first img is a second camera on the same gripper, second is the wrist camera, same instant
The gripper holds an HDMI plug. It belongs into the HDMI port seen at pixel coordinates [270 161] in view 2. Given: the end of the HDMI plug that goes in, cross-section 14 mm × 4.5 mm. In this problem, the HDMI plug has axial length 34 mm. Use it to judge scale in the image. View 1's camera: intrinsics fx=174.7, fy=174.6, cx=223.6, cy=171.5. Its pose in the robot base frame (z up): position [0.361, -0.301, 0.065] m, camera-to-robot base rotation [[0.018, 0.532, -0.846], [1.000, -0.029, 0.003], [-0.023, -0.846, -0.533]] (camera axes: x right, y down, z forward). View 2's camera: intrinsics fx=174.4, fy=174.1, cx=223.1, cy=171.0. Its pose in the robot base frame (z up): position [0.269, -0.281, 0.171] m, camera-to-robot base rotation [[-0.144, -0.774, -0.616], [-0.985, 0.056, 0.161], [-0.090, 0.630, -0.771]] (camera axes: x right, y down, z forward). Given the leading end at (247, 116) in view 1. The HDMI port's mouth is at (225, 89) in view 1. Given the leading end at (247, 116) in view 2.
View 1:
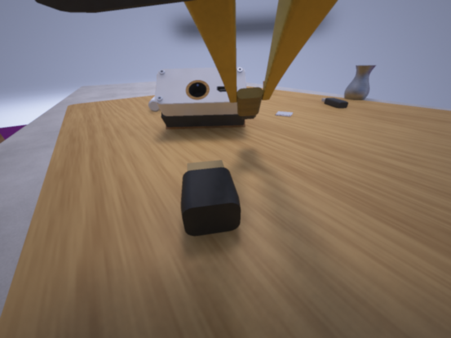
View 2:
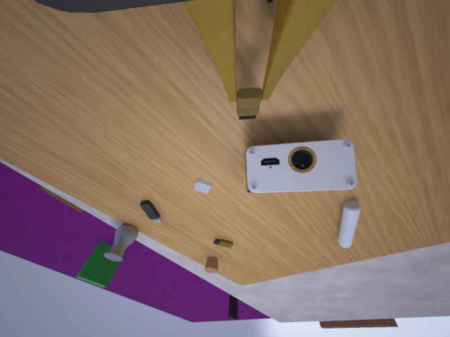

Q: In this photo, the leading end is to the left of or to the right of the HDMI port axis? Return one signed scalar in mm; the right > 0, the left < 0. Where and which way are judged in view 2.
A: -19.6
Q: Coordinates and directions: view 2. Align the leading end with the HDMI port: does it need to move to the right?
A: Yes
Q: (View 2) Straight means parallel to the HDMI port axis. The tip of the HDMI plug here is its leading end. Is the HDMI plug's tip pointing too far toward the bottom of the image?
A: Yes
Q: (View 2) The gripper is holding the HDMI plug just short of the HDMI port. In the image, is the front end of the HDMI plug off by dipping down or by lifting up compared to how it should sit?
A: down
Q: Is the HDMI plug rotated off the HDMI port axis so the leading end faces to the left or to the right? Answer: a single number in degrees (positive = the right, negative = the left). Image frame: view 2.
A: -4
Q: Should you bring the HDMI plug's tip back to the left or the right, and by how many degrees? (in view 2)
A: The right, 4°
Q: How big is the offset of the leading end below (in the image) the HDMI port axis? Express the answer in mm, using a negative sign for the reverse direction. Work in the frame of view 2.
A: -37.5
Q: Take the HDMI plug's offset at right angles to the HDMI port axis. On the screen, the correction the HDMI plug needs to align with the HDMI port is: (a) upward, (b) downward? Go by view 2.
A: (b) downward
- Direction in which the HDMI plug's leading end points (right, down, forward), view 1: [0.09, 0.16, 0.98]
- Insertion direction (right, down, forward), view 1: [0.01, 0.27, 0.96]
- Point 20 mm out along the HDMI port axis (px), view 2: (272, 158)
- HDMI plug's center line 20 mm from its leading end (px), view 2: (248, 104)
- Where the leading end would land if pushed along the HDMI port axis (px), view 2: (247, 121)
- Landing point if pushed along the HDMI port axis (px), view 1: (246, 123)
